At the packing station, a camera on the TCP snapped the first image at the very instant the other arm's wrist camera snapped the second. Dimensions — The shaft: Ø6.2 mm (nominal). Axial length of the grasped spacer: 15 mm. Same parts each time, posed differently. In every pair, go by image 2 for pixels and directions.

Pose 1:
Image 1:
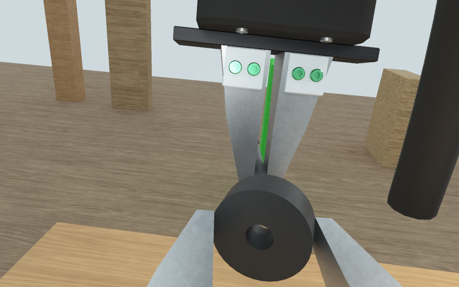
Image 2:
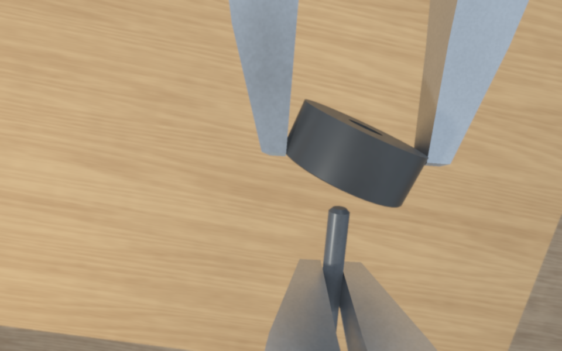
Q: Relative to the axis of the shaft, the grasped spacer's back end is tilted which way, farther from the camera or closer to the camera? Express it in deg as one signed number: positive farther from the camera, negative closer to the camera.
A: -1

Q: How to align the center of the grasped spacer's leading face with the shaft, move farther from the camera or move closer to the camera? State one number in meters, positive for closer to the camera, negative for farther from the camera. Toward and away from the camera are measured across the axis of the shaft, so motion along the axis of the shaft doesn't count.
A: 0.0023

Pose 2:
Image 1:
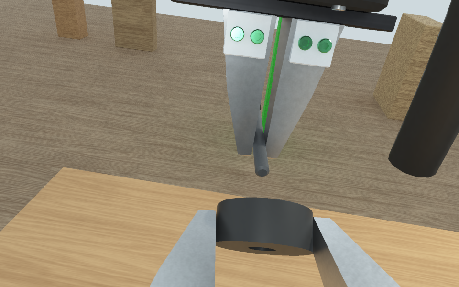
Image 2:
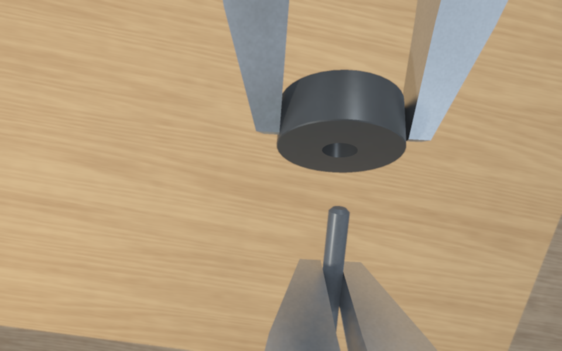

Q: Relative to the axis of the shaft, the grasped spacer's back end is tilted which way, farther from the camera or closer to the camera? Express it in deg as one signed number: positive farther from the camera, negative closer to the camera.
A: 31

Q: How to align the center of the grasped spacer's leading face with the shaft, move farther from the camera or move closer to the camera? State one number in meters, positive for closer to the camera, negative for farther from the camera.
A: 0.0056
